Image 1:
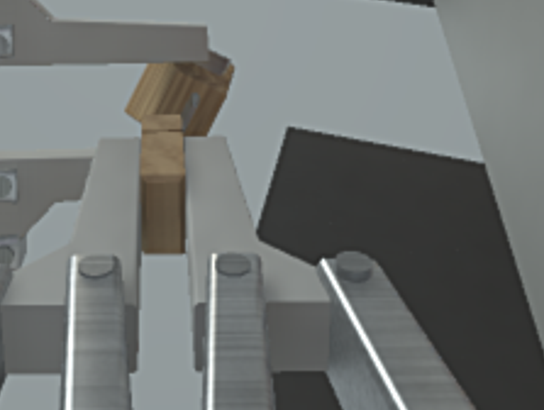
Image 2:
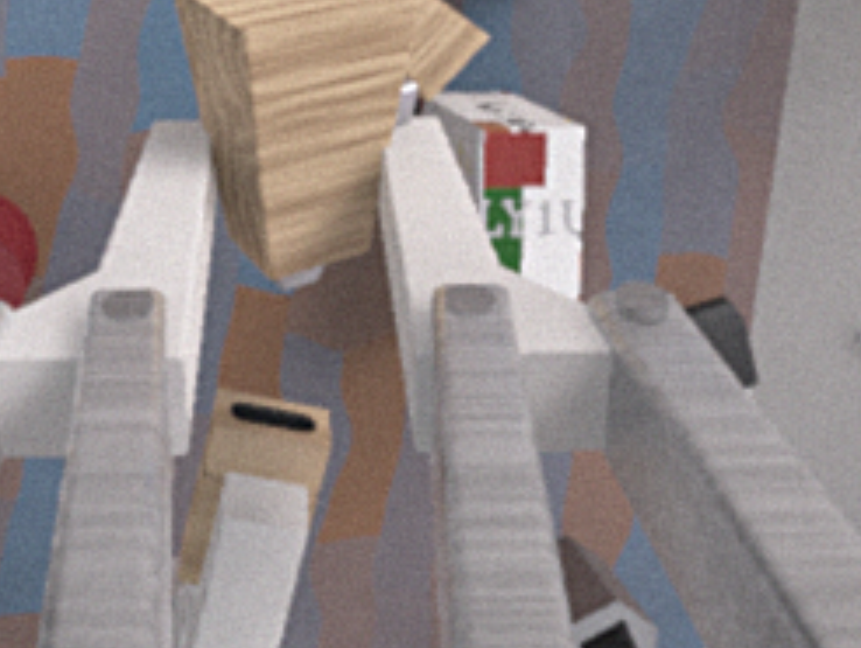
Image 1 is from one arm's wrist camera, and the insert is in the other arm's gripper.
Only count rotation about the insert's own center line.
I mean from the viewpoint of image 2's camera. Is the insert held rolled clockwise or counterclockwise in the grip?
counterclockwise
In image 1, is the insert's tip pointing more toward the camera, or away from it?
toward
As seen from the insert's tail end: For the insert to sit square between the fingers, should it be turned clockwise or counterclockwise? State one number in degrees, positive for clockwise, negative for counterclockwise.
+28
